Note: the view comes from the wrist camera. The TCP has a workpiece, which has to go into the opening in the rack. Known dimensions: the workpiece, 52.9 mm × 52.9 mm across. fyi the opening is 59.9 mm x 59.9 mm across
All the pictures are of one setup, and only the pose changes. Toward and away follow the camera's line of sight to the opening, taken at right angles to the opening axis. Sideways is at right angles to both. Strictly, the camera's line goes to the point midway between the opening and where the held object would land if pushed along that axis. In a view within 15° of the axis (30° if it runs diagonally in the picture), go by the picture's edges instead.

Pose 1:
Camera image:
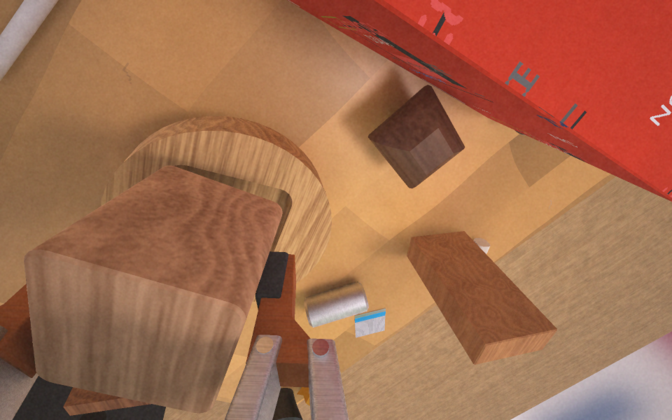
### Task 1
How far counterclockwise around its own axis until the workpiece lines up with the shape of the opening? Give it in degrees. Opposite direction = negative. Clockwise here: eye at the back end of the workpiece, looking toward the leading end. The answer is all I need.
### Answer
0
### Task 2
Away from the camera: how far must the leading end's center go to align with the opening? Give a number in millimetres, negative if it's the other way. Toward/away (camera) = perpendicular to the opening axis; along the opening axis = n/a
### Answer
6.6
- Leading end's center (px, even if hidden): (214, 232)
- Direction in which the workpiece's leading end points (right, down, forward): [0.00, -0.46, 0.89]

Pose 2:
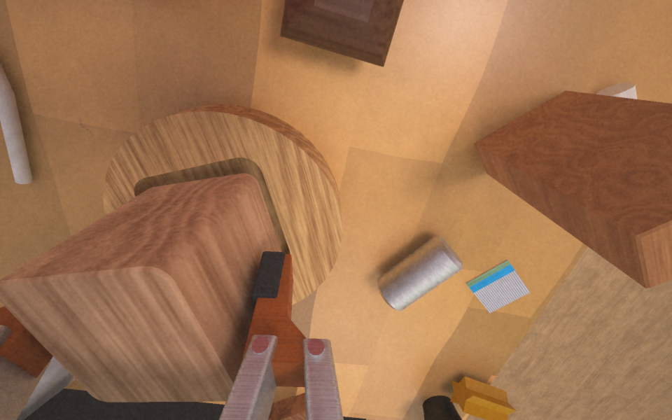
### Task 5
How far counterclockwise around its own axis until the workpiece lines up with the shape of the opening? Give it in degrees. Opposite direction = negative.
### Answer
1
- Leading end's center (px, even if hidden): (220, 232)
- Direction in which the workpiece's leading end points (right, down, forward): [0.10, -0.47, 0.88]

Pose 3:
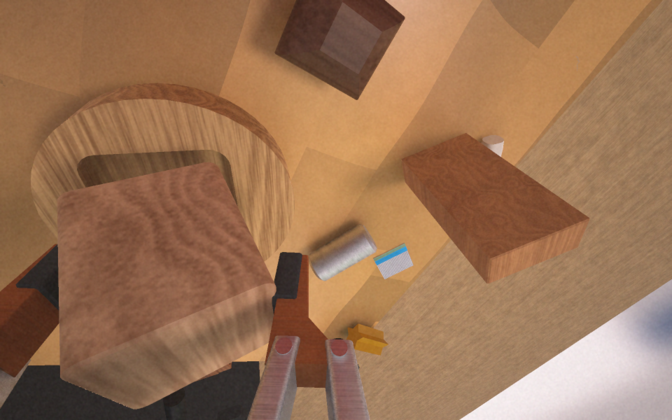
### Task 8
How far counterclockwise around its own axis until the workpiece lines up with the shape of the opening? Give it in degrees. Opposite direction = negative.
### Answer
1
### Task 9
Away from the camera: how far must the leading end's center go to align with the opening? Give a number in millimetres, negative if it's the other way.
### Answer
5.2
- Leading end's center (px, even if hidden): (163, 219)
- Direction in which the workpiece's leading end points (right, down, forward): [-0.50, -0.69, 0.51]

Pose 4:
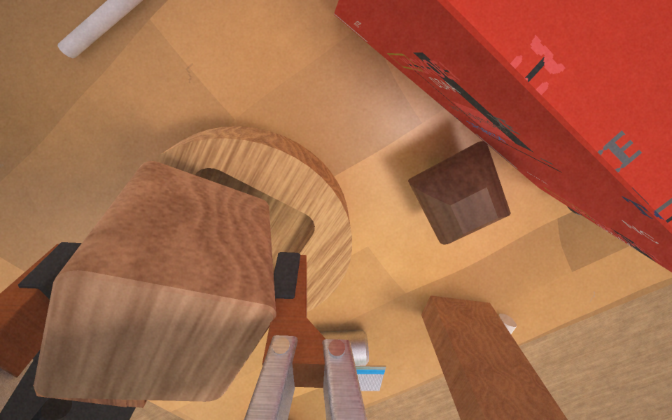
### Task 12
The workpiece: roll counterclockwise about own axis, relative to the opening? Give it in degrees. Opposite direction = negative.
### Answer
2
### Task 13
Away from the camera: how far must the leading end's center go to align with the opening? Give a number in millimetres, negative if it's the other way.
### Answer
0.0
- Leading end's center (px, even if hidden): (194, 228)
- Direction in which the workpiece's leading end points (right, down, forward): [-0.22, -0.55, 0.81]

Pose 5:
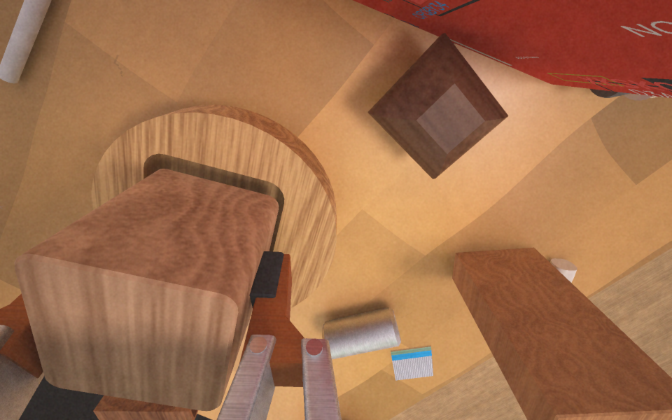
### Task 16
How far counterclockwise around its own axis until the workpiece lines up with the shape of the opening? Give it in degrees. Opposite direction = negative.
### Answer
0
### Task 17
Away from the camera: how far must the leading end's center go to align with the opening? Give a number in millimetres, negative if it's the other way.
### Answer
-1.0
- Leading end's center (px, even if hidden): (214, 232)
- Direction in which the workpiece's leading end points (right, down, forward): [0.00, -0.46, 0.89]

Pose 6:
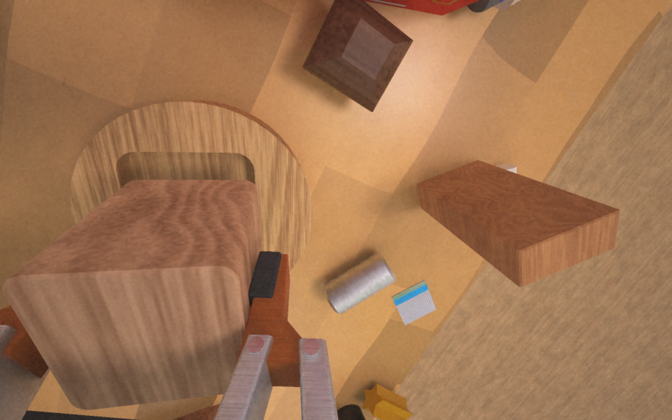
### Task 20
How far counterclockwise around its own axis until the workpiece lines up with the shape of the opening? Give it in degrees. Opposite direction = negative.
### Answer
0
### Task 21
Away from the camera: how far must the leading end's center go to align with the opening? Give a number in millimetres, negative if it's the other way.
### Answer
-0.8
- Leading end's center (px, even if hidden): (201, 232)
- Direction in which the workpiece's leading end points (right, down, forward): [-0.16, -0.46, 0.87]

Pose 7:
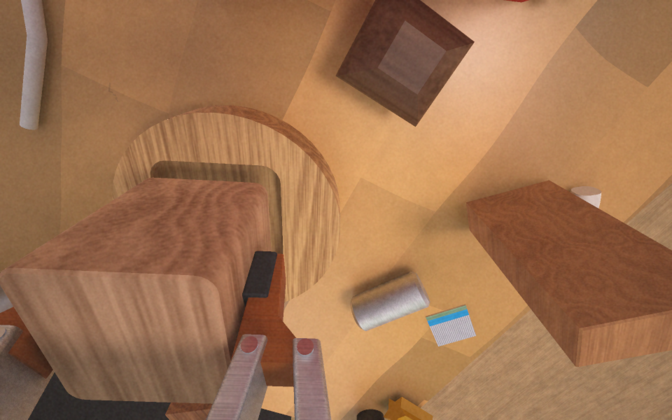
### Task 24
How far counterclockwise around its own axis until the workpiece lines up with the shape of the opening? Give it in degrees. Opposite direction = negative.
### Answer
0
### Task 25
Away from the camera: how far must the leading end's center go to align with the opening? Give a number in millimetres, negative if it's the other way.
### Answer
0.0
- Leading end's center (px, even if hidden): (213, 232)
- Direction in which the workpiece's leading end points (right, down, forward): [0.00, -0.46, 0.89]

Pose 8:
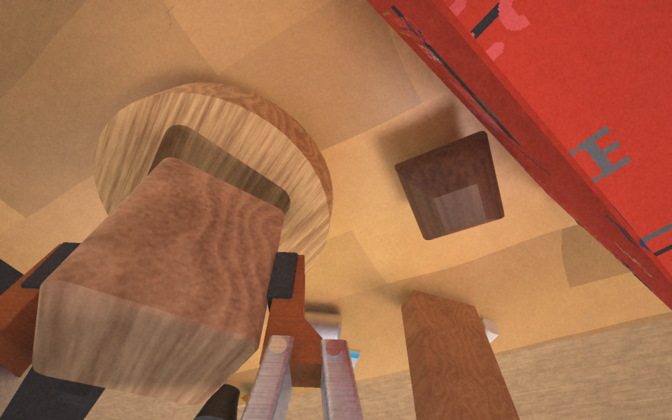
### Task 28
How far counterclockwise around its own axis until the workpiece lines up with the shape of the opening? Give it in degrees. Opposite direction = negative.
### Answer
-3
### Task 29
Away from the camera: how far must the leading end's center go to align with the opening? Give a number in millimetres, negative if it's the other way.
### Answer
-2.1
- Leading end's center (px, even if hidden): (209, 225)
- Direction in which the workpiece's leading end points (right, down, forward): [-0.02, -0.60, 0.80]
